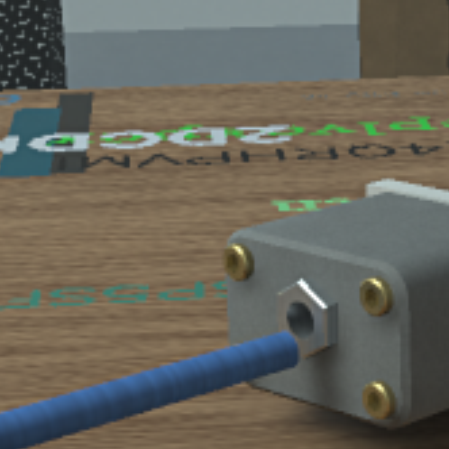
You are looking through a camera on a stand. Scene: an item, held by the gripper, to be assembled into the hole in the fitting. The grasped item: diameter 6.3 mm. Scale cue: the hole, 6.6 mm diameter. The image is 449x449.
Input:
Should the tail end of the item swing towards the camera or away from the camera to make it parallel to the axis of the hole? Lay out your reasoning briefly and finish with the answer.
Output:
If it were straight, the item would be seen about 50° from end-on
It's seen about 57° from end-on
Its tail end leans 57 - 50 = 7° away from the camera, so its tip points towards the camera
Answer: towards
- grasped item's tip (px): (288, 349)
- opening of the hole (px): (300, 320)
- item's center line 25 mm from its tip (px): (161, 387)
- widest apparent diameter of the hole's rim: 39 px
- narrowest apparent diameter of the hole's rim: 25 px
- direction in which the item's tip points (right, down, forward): [0.73, -0.23, 0.64]
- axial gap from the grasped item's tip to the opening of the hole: 3.4 mm
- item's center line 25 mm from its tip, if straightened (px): (173, 386)
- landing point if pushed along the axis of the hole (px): (302, 344)
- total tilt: 8 degrees
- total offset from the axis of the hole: 4.3 mm
